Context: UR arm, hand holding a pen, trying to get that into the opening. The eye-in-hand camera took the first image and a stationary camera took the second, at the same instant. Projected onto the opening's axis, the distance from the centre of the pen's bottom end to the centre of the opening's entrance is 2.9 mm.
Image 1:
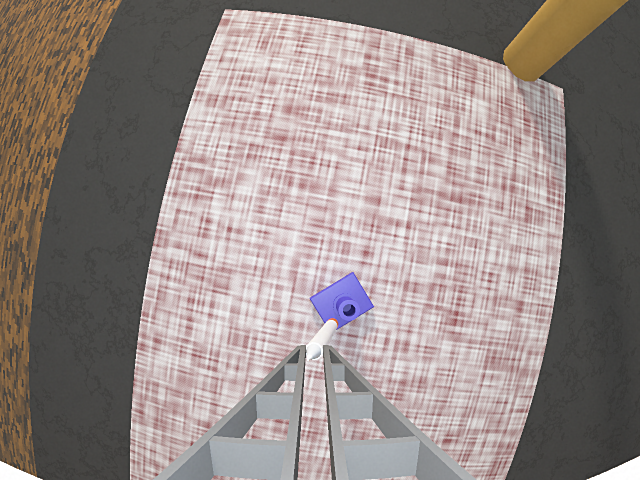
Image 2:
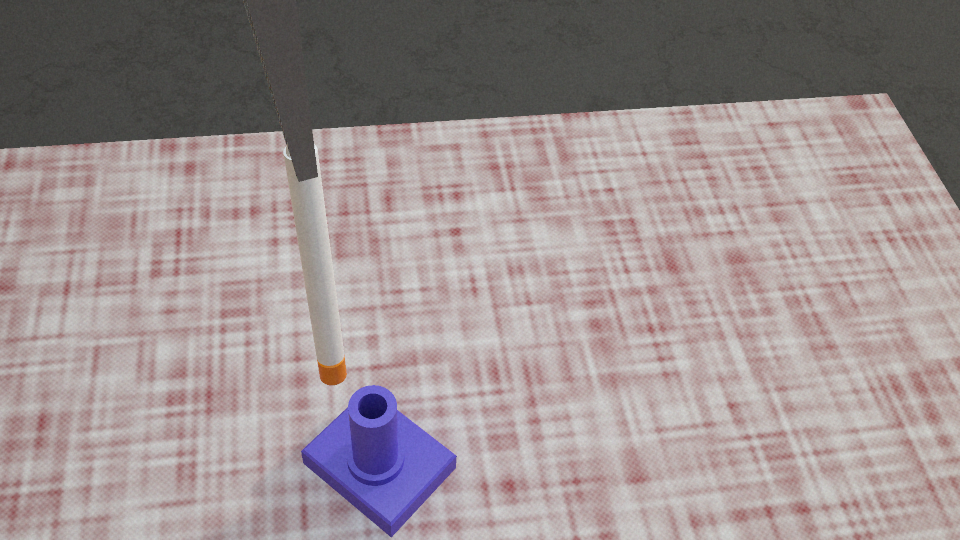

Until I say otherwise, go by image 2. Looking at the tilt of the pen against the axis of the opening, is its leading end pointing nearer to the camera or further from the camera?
nearer

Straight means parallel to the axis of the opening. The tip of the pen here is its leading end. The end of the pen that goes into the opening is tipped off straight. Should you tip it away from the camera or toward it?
away

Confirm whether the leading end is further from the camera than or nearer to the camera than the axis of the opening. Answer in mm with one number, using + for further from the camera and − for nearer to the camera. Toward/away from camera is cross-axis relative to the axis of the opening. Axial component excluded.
9
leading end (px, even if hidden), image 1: (332, 323)
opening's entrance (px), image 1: (349, 310)
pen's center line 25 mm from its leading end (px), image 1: (328, 330)
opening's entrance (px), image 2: (372, 406)
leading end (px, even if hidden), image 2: (333, 377)
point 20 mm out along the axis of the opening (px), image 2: (370, 369)
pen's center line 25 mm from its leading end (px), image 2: (325, 318)
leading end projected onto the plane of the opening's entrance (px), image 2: (334, 382)
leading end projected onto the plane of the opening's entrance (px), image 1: (332, 323)

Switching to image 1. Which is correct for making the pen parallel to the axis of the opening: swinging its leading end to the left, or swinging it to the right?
left

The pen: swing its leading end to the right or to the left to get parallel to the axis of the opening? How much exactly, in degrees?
9° left
